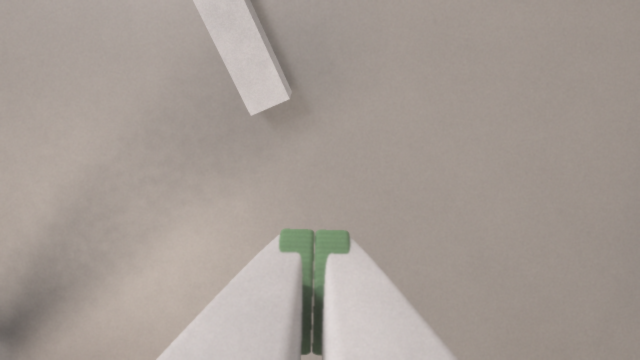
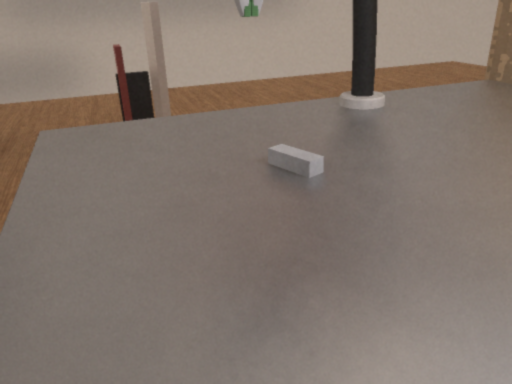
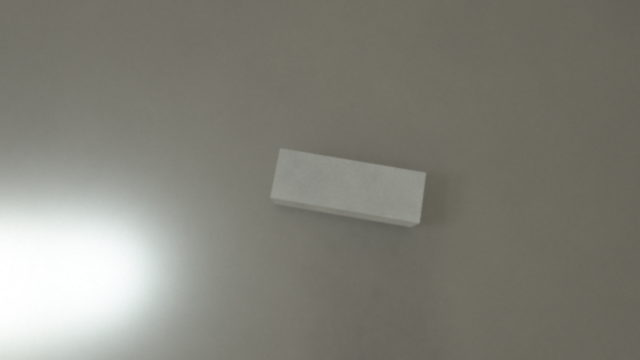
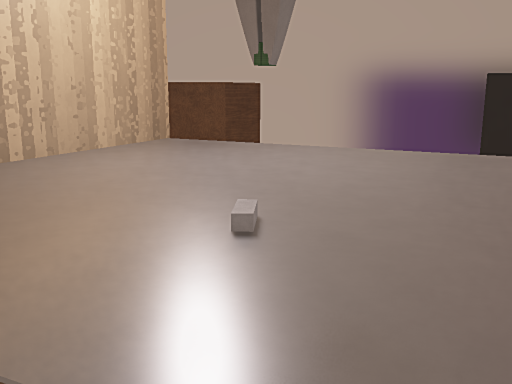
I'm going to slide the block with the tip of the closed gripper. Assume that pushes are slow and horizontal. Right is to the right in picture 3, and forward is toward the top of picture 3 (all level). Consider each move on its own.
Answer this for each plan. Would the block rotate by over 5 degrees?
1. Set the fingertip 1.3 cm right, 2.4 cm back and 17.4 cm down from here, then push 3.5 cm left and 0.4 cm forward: No
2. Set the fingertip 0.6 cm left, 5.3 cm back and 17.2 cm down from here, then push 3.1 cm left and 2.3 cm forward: Yes
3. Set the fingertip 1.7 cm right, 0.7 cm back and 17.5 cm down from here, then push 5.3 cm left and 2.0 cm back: Yes
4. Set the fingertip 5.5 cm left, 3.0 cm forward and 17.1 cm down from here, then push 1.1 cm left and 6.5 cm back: Yes
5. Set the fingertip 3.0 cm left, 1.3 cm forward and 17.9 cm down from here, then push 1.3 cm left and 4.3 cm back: Yes
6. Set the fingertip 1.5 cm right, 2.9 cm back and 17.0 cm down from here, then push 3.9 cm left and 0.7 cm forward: No
